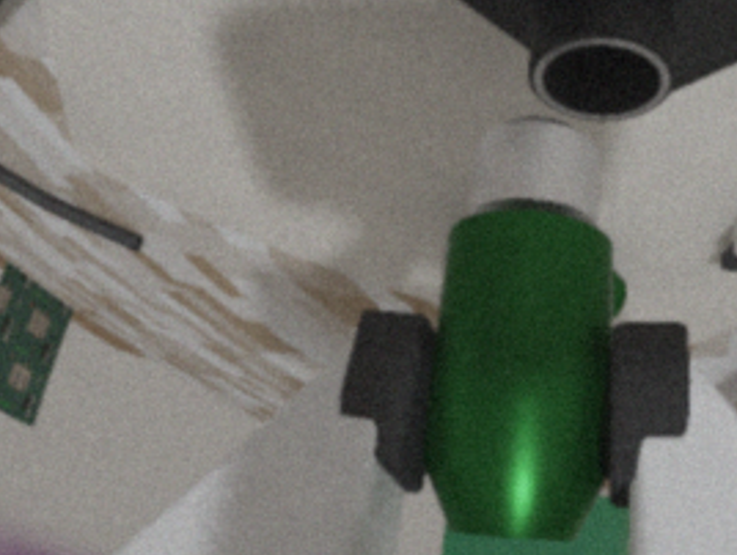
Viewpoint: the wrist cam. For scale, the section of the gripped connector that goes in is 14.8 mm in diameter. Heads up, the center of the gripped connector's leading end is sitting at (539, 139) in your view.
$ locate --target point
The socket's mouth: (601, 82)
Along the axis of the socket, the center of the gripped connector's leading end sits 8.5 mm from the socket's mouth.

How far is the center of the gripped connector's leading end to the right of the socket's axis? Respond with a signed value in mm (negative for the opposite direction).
-7
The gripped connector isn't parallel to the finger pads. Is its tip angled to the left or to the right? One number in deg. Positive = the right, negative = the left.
0
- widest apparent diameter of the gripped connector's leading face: 85 px
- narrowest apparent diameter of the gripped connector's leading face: 44 px
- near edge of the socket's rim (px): (606, 44)
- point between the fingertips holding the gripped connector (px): (524, 341)
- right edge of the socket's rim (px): (661, 85)
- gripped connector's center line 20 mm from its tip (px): (527, 295)
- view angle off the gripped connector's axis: 58°
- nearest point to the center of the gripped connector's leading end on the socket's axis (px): (600, 138)
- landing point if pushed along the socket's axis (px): (543, 83)
